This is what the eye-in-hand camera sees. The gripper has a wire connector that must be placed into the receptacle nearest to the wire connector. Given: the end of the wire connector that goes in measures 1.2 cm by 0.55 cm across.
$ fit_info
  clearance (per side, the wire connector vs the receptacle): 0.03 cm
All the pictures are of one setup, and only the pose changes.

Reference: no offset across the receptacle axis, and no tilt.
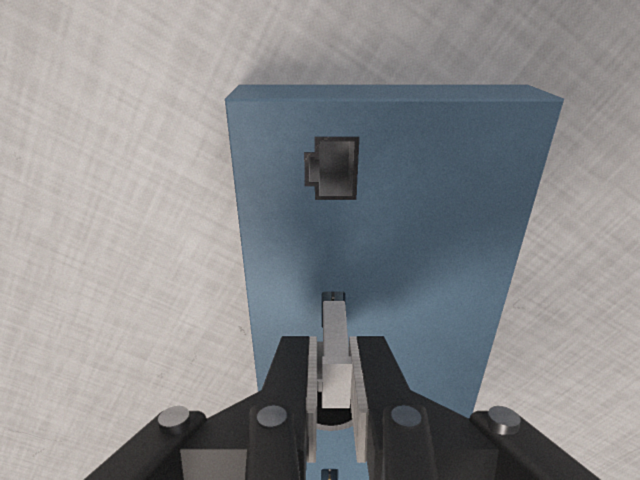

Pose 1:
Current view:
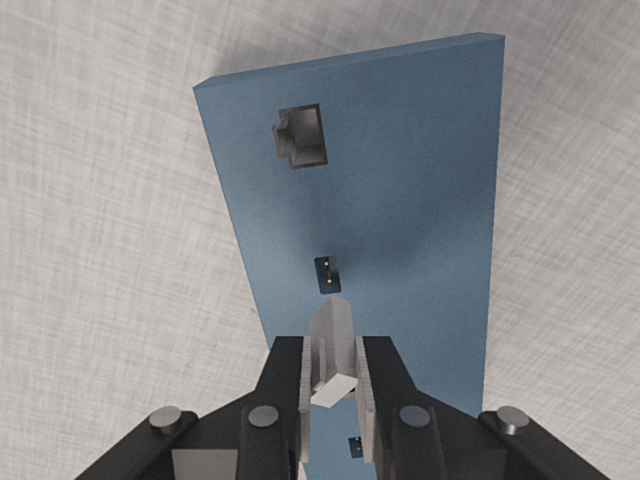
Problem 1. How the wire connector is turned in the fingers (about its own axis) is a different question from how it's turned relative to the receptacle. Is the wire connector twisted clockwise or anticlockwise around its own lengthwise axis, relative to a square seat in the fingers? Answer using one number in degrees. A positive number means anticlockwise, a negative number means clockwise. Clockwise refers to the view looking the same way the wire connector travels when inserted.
-29

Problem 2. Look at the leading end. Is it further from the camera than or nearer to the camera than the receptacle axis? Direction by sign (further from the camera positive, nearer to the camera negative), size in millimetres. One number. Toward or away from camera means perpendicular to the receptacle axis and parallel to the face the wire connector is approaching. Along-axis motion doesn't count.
2.0

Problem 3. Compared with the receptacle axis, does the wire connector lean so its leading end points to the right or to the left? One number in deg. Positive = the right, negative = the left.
-1

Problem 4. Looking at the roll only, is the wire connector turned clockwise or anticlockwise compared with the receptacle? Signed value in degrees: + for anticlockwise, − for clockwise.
-38

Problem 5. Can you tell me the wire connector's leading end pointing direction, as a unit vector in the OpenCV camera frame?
[-0.02, -0.67, 0.75]

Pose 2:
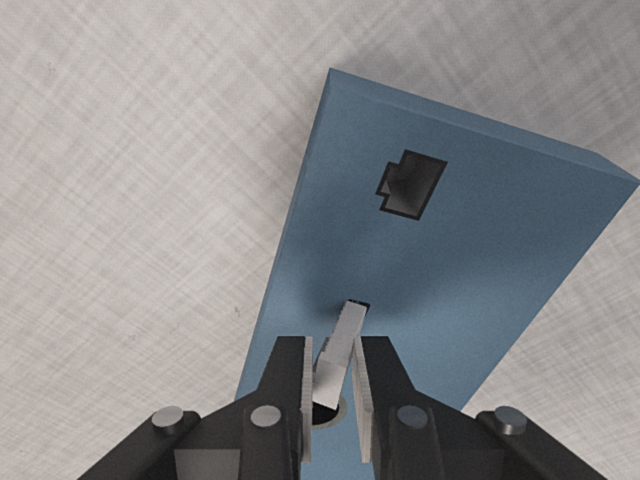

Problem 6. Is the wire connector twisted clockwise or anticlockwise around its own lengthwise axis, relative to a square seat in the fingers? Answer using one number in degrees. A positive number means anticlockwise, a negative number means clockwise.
-8

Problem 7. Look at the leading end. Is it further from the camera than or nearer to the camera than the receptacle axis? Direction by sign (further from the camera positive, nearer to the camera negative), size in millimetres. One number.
-0.3

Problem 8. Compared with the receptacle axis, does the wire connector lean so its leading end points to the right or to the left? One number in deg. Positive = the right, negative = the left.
17

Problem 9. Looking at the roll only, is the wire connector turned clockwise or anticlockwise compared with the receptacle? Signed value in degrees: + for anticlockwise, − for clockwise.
9

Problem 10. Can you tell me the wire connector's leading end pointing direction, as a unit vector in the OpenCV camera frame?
[0.31, -0.46, 0.83]

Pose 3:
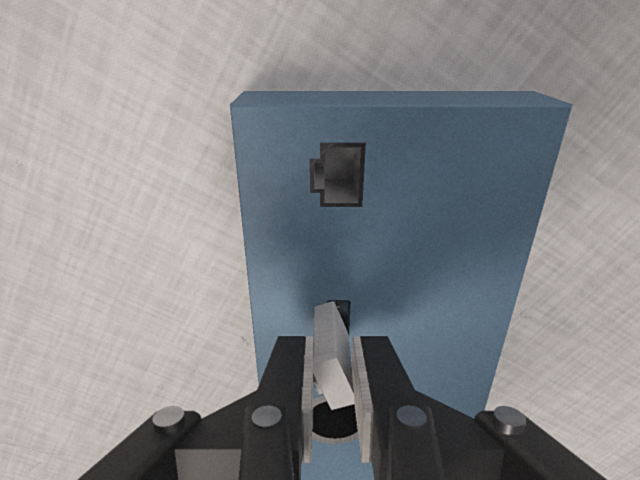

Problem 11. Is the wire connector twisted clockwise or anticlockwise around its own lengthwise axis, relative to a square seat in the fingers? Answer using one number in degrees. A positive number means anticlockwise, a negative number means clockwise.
21

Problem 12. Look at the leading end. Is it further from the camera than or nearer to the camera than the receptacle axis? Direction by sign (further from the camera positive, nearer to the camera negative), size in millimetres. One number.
0.1

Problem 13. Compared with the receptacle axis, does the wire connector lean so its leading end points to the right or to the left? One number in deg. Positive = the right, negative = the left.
0

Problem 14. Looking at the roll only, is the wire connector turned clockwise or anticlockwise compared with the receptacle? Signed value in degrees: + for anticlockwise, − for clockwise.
21

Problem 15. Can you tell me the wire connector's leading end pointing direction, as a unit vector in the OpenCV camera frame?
[0.00, -0.44, 0.90]

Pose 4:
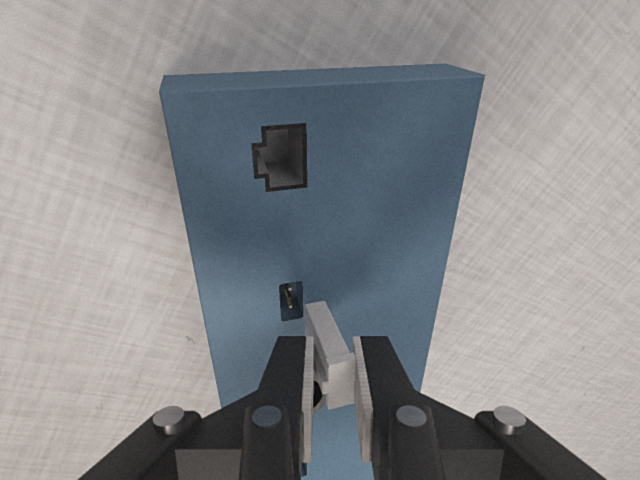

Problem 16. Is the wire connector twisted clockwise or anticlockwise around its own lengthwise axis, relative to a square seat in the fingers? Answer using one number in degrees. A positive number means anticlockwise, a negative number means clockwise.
0

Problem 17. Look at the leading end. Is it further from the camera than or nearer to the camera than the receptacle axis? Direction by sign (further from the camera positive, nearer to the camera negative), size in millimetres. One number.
3.9

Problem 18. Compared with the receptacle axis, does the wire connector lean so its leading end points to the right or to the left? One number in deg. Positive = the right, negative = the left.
-1

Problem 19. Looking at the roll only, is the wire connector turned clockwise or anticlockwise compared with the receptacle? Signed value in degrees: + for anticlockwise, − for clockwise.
0

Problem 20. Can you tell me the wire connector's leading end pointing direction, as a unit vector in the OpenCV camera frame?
[-0.28, -0.47, 0.84]

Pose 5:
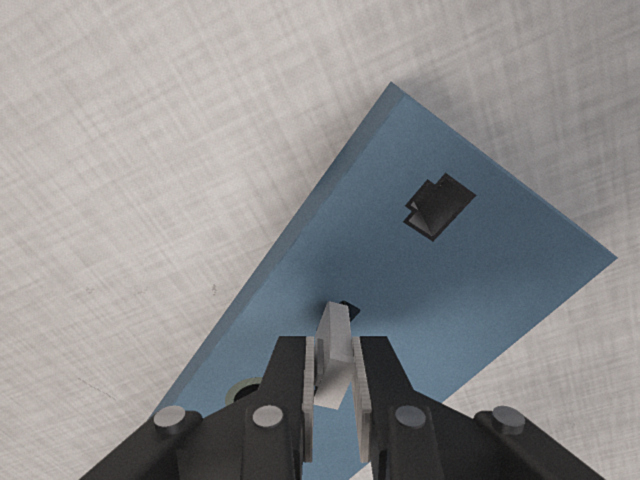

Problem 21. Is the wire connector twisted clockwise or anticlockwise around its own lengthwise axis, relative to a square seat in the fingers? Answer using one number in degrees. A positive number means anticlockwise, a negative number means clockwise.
-17

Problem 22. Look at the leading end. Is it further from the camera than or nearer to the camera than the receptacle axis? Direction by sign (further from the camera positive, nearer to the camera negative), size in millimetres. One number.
-1.3

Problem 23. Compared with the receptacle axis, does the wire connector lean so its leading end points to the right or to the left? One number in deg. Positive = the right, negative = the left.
0

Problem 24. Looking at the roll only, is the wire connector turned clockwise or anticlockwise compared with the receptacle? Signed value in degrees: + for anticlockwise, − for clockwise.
17

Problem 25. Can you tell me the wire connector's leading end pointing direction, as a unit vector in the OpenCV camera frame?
[0.00, -0.44, 0.90]

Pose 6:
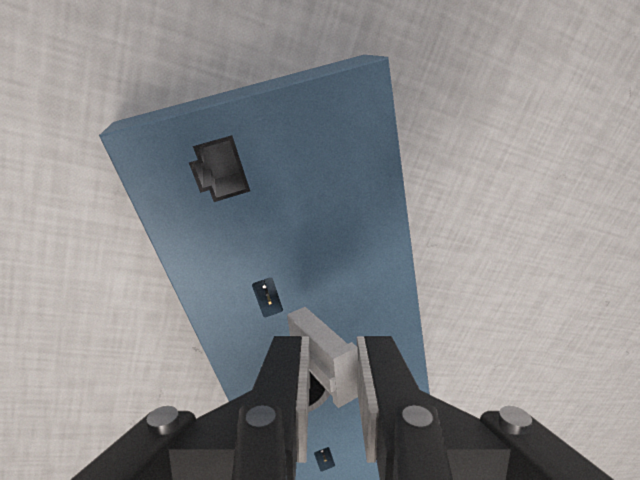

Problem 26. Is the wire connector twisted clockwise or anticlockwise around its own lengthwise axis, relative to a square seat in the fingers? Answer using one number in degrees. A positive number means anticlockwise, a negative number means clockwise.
6

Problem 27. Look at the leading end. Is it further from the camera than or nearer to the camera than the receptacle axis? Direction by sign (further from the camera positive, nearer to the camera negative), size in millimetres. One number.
1.4

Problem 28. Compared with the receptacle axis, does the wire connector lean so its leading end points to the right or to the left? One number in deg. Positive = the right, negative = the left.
-18

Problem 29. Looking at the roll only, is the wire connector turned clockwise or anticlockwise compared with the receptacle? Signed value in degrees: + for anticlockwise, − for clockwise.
-9

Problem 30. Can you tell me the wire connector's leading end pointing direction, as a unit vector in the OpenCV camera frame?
[-0.53, -0.30, 0.79]

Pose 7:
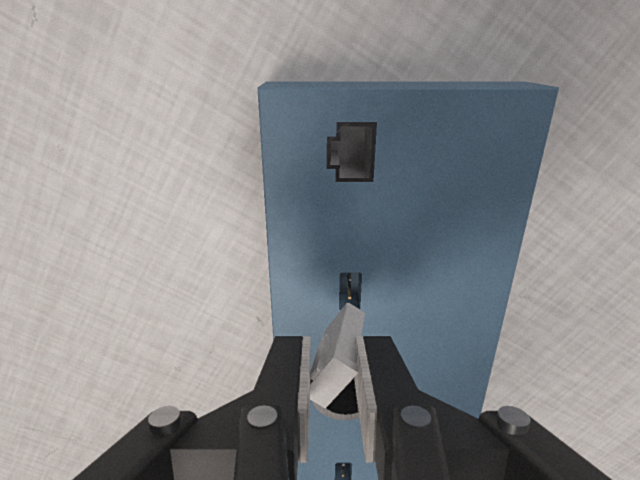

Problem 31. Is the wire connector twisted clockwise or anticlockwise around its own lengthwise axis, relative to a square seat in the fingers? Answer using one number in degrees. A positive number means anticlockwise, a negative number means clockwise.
-30

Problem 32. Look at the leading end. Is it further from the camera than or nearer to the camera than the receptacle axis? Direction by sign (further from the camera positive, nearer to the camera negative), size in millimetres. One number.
2.0

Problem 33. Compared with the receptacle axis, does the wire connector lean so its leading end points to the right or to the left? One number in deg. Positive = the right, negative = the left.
12

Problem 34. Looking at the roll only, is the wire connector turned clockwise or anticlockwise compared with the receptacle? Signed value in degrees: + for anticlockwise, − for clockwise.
-30

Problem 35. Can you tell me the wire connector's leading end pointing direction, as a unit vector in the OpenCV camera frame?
[0.20, -0.43, 0.88]
